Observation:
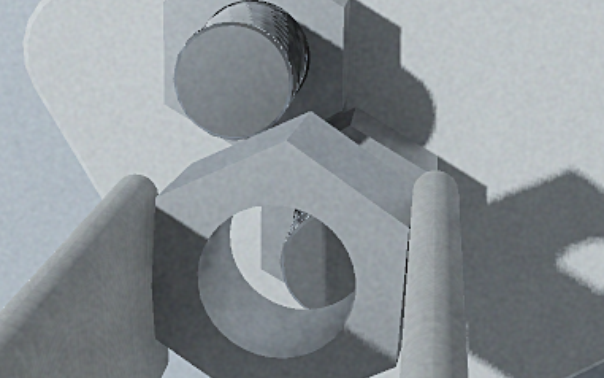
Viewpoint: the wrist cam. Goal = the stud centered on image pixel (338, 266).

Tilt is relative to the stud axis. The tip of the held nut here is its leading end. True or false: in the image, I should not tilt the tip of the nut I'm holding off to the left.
False
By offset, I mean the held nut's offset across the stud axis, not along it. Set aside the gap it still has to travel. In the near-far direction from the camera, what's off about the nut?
It's too near the camera.
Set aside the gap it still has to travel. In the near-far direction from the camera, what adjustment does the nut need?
Move it farther from the camera.
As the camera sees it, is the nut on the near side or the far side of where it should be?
the near side
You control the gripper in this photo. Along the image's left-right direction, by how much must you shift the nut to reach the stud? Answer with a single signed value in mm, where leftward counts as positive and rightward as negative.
-5.1 mm
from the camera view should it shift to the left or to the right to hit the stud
to the right
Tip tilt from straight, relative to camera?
2° toward the camera.
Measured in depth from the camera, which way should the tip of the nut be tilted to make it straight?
Away from the camera
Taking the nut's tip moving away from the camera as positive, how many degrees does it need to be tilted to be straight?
2°
